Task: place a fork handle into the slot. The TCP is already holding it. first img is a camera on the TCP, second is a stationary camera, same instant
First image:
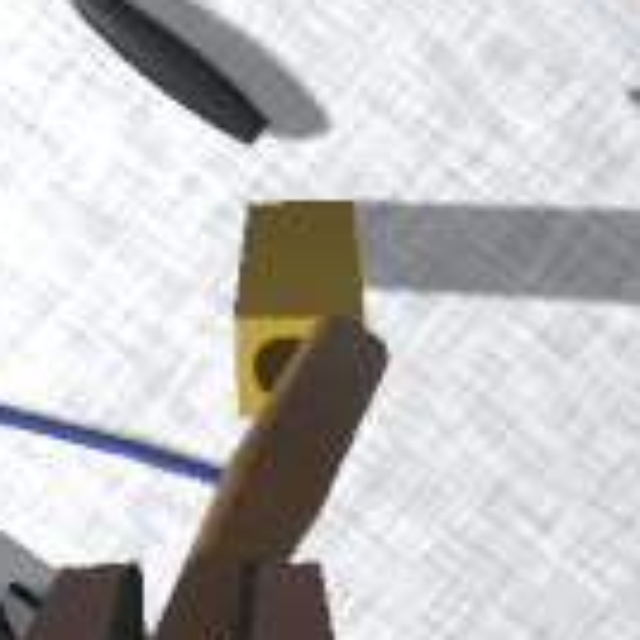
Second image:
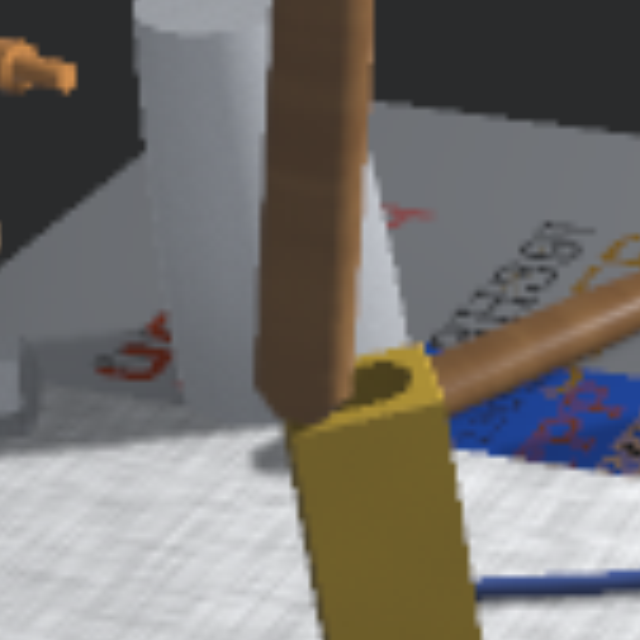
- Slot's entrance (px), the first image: (300, 368)
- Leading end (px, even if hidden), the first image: (353, 340)
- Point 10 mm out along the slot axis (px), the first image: (300, 390)
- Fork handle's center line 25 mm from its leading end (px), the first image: (322, 397)
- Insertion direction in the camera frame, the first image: [0.03, -0.27, 0.96]
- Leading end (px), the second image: (301, 412)
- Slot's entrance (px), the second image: (357, 386)
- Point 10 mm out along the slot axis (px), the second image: (346, 322)
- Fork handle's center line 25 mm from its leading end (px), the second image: (310, 243)
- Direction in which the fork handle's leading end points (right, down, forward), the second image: [-0.13, 0.91, 0.39]
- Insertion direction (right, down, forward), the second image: [0.05, 0.89, 0.45]
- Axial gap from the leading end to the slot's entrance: 0.9 mm
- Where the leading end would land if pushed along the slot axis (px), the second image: (302, 417)
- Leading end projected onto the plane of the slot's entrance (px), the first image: (352, 339)

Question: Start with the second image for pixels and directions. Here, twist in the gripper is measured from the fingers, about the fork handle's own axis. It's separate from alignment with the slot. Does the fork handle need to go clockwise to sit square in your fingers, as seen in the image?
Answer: No

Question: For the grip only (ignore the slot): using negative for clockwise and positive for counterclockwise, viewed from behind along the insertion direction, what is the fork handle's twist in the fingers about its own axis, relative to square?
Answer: -31.2°

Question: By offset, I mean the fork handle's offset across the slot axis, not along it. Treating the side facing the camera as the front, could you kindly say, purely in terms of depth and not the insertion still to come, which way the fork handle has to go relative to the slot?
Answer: Toward the back

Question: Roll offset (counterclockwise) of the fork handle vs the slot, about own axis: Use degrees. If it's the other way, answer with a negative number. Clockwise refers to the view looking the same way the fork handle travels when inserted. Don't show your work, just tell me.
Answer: -31.2

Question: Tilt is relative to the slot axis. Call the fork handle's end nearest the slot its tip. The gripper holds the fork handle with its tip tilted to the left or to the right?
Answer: The tip is tilted to the left.

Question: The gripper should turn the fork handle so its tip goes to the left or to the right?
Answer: So the tip goes to the right.
